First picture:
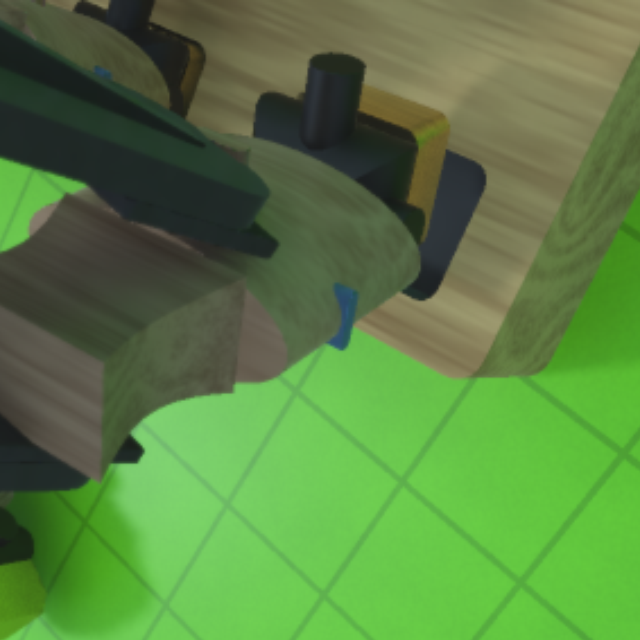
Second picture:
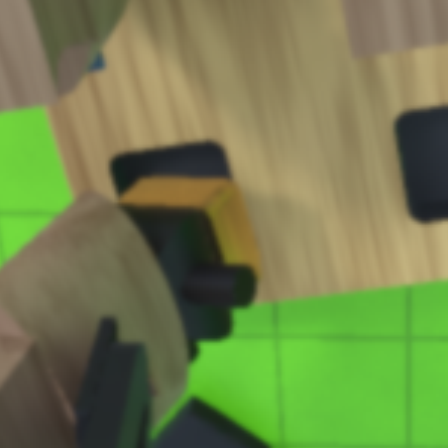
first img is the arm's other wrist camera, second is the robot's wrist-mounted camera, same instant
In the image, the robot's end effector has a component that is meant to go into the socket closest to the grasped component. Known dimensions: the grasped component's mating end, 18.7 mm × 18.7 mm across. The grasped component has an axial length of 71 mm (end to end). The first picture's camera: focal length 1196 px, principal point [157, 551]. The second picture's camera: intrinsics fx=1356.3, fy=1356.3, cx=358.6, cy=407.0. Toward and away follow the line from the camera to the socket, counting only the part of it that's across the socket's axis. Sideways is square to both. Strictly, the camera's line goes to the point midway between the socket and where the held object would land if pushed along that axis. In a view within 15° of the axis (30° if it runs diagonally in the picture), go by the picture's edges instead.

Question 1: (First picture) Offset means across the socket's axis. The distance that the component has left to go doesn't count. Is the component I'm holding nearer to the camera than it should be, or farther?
It's nearer than it should be.
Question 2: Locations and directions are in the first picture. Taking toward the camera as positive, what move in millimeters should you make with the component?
-1.0 mm
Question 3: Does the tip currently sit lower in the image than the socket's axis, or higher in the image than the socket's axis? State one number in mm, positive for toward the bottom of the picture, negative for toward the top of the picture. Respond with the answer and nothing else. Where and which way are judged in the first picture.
-7.0
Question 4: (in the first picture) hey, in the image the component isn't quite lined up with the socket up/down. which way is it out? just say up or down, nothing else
up
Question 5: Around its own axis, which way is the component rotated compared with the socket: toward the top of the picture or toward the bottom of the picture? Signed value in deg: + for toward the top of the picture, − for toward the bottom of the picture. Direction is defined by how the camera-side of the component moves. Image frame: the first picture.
+1.3
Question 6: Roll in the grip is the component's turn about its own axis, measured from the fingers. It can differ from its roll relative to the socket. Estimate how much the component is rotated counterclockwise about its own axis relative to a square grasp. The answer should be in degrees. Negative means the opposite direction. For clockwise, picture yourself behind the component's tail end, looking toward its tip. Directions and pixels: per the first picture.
+14.7
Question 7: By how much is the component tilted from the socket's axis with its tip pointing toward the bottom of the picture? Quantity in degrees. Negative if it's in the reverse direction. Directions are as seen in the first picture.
-24.2
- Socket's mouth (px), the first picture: [402, 212]
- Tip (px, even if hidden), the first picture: [391, 154]
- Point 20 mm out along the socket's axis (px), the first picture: [330, 198]
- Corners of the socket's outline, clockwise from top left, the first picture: [376, 118], [493, 169], [429, 307], [321, 251]
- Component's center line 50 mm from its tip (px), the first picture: [146, 293]
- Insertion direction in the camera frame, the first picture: [0.63, -0.13, 0.77]
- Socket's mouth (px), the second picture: [178, 202]
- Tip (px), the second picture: [211, 219]
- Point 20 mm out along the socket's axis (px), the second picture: [156, 256]
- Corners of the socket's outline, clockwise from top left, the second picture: [104, 154], [222, 137], [249, 247], [136, 263]
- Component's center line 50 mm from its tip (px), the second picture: [26, 411]
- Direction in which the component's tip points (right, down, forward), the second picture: [0.43, -0.61, 0.66]
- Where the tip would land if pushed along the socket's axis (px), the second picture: [219, 195]
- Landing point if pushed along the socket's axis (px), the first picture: [423, 163]
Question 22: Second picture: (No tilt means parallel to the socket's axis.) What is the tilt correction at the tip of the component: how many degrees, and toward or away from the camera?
17.0° away from the camera
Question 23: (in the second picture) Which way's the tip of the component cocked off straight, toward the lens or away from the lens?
Toward
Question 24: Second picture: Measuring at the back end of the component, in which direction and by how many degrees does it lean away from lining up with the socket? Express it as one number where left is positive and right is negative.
+17.4°
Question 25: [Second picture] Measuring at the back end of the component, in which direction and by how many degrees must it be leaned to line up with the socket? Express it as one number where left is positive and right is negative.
-17.4°
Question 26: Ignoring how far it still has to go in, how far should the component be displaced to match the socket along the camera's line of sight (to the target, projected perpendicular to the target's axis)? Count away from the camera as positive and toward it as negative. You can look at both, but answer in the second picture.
+3.9 mm
